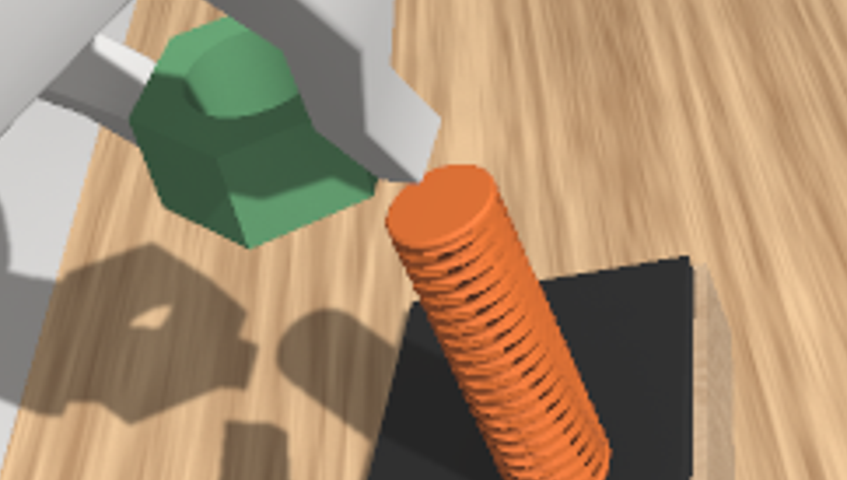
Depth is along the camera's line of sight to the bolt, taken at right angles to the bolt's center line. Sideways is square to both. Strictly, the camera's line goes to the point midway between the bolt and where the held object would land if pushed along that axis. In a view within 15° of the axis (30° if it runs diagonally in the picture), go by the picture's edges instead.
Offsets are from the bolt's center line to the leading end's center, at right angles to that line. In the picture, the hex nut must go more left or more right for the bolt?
More right

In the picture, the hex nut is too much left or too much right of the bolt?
Too much left

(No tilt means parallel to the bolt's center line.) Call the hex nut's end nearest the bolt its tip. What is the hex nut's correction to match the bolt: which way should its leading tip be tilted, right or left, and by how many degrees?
Right, 7 degrees

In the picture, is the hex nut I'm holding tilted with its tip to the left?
Yes

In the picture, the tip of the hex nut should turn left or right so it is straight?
right

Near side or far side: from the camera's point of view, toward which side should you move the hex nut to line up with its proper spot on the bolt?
Far side

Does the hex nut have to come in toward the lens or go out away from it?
out

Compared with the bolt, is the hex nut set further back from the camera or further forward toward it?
Further forward

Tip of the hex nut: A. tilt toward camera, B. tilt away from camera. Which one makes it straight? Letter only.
A
